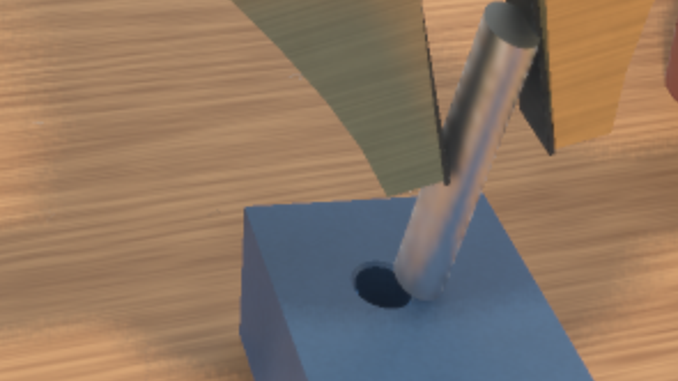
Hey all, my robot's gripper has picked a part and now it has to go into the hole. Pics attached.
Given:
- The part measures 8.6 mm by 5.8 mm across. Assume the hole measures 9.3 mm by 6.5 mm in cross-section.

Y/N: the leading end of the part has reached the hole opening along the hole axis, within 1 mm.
yes
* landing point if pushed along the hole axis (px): [417, 283]

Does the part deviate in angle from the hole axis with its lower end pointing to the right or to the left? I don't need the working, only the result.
left

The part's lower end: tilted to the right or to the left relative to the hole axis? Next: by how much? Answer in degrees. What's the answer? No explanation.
10.9° left
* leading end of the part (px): [418, 276]
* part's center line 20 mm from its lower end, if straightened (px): [437, 119]

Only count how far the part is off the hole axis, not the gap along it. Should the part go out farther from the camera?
No

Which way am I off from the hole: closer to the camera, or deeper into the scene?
Deeper into the scene.
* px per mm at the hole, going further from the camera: 4.6

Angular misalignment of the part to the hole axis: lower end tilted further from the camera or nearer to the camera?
further
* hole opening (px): [383, 284]
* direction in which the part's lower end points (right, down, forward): [-0.24, 0.68, 0.70]

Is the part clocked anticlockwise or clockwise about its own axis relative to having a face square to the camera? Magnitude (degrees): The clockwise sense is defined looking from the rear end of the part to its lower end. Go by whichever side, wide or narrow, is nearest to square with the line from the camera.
26.4° anticlockwise
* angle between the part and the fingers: 24.8°
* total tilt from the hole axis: 12.4°
